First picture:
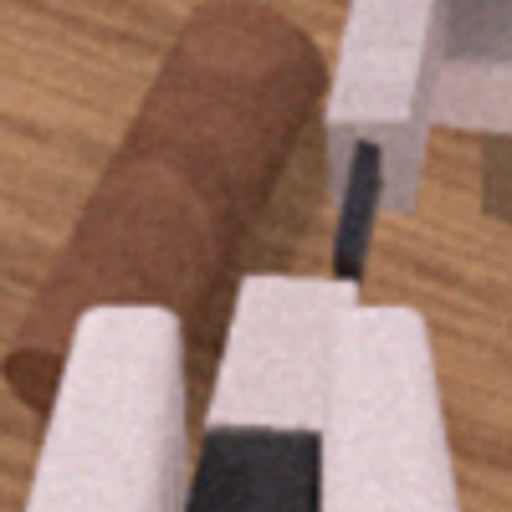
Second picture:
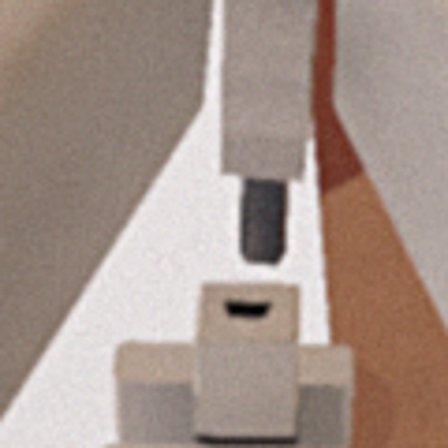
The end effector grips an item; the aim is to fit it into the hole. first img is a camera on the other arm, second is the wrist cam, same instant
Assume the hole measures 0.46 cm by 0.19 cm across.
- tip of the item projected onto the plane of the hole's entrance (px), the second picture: (261, 323)

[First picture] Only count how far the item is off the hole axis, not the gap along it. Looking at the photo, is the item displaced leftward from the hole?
No

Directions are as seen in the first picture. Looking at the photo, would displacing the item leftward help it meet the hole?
Yes
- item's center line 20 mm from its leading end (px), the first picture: (379, 120)
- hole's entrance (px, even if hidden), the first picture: (303, 341)
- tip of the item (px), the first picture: (346, 276)
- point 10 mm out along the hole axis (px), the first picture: (323, 250)
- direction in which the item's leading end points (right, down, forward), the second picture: [-0.07, 0.79, 0.61]

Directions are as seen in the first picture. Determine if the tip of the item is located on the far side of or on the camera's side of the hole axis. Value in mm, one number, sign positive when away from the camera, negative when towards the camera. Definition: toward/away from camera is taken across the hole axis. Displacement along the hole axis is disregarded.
1

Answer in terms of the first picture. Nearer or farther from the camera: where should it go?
nearer
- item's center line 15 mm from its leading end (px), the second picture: (265, 144)
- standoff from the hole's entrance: 9 mm
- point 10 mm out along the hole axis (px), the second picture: (246, 239)

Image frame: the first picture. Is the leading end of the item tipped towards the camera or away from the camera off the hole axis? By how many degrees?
1° towards

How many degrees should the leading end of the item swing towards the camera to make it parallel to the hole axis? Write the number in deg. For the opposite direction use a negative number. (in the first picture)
-1
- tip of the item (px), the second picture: (261, 258)
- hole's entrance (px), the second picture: (247, 309)
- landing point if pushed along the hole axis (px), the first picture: (328, 362)
